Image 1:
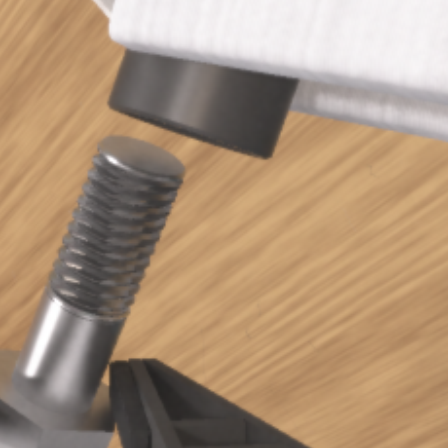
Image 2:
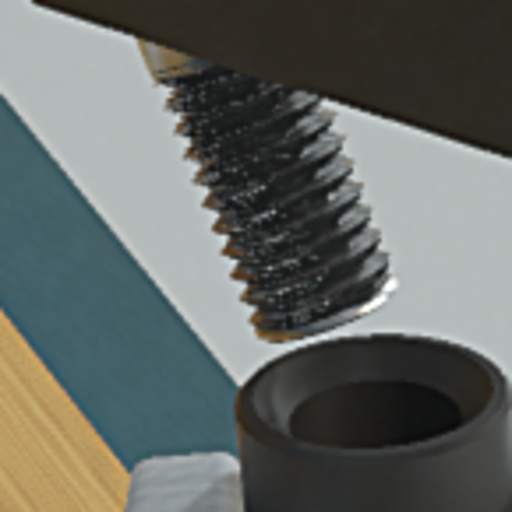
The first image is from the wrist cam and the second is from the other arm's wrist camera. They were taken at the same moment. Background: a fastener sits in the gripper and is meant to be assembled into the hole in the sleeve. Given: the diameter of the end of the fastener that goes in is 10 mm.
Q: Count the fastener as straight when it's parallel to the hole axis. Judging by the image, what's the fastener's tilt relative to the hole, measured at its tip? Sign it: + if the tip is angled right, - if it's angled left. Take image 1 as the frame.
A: 2°

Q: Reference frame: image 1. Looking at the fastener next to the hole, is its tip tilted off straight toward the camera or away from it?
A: Its tip is tilted off toward the camera.

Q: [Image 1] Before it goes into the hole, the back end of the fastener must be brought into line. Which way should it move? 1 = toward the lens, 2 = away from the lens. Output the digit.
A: 1

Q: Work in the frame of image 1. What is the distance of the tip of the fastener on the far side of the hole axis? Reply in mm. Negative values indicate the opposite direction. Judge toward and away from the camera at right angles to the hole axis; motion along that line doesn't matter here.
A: 4.1

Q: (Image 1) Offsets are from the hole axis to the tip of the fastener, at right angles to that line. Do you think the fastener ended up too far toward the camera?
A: No
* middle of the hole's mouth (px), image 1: [187, 133]
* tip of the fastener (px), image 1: [143, 154]
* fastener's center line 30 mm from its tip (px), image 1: [52, 388]
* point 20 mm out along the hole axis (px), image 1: [121, 319]
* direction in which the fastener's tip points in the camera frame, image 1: [0.28, -0.85, -0.44]
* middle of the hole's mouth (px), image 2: [373, 390]
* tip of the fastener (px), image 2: [328, 312]
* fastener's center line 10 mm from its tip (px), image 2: [271, 165]
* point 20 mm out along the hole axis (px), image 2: [355, 75]
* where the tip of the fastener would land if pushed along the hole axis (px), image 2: [331, 359]
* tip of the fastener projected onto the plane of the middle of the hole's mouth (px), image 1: [154, 124]

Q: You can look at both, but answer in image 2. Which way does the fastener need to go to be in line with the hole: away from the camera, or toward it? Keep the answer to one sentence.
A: It needs to go toward the camera.

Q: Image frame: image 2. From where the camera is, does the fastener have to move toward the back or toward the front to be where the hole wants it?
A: front
